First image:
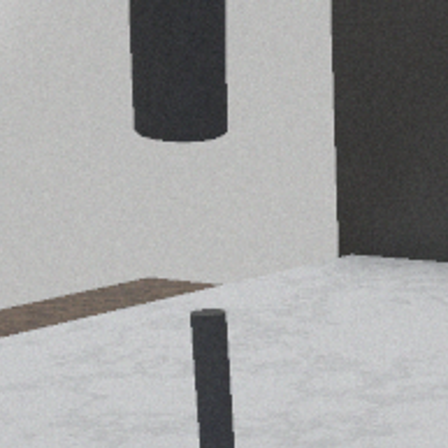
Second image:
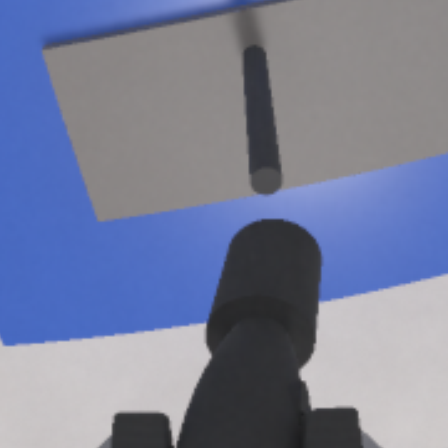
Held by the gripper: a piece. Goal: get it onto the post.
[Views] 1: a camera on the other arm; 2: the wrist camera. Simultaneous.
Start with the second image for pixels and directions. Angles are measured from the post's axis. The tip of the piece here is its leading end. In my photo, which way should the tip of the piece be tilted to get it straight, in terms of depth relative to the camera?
Toward the camera

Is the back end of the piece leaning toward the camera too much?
Yes

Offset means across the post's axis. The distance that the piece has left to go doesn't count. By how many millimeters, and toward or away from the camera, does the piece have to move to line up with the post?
3.8 mm away from the camera.

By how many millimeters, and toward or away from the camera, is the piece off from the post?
3.8 mm toward the camera.

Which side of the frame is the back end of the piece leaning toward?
Left

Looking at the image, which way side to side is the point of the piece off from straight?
Right

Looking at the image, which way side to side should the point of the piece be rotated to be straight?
Left
